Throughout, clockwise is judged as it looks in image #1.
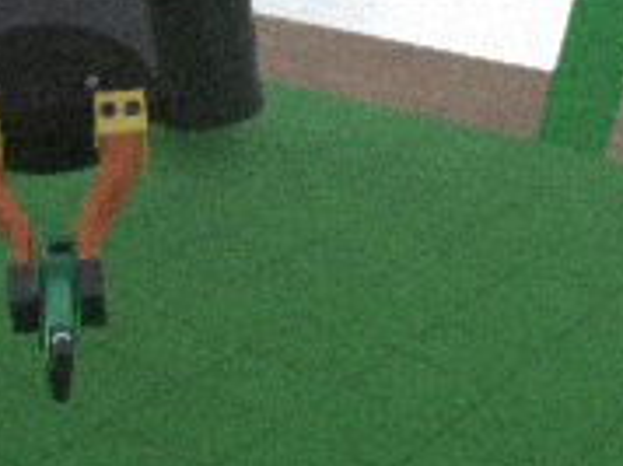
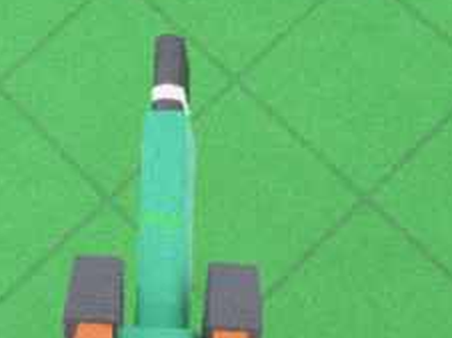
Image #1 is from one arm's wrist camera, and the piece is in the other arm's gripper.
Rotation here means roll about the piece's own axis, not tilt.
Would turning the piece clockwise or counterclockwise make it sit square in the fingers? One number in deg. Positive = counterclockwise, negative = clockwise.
7
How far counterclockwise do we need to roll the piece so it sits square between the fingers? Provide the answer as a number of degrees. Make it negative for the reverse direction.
7
